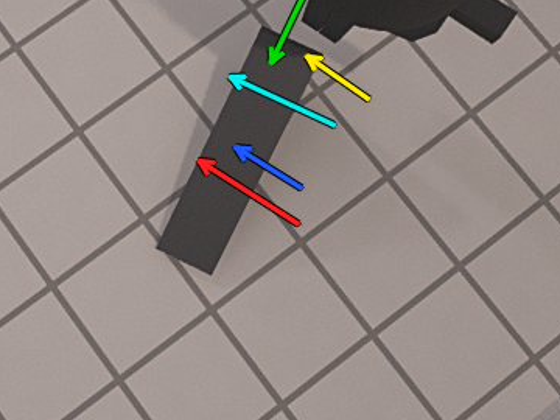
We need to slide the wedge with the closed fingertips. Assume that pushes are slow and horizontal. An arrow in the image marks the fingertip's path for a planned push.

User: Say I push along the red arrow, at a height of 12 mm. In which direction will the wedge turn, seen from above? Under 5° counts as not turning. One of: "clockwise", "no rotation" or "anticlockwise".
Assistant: clockwise
